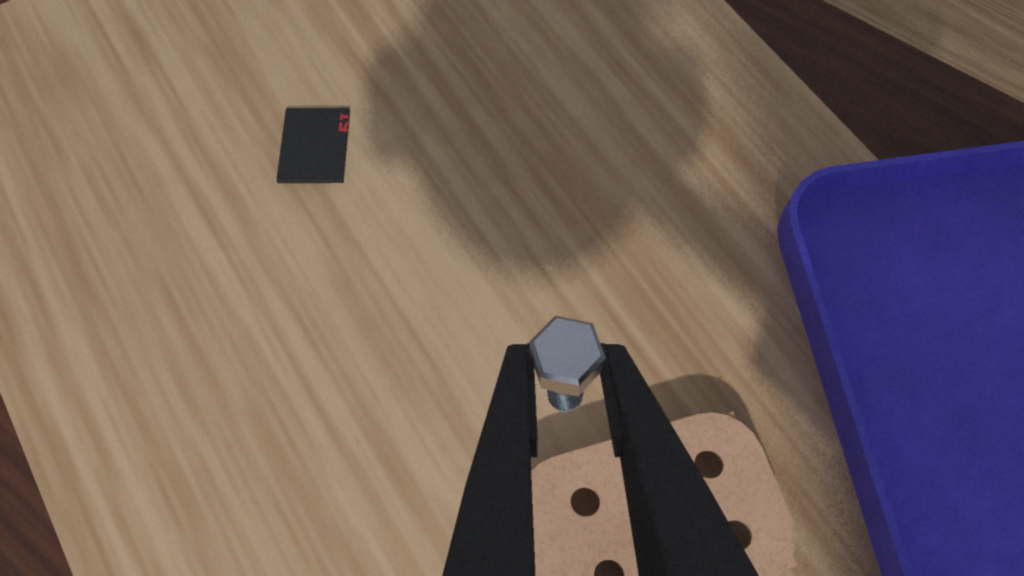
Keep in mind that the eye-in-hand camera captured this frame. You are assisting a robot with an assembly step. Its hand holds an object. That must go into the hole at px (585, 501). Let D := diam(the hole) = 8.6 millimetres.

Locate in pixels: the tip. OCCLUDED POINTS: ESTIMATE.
[565, 394]
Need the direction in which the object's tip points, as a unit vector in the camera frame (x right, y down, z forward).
[0.05, 0.40, 0.91]
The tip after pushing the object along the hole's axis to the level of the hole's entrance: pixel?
[553, 466]
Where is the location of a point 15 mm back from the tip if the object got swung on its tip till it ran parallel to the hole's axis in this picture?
[568, 372]
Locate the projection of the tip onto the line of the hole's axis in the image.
[609, 440]
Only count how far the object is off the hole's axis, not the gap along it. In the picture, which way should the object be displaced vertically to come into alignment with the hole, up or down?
Down
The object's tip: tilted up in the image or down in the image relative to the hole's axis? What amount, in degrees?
1 deg up
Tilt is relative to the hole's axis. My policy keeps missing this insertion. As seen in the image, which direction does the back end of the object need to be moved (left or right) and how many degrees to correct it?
Right, 2 degrees
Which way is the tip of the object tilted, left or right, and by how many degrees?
Right, 2 degrees
